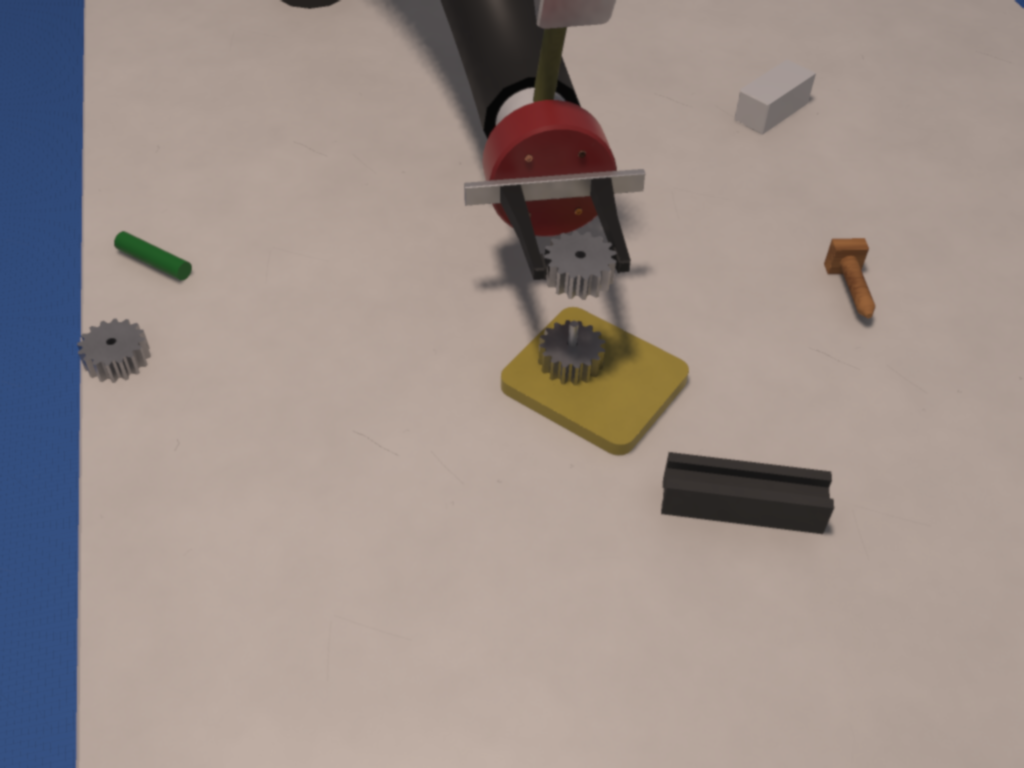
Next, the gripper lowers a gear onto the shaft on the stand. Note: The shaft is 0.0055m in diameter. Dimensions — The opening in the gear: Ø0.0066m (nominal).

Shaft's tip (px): (574, 323)
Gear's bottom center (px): (578, 275)
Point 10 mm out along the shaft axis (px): (575, 312)
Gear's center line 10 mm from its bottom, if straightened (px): (579, 262)
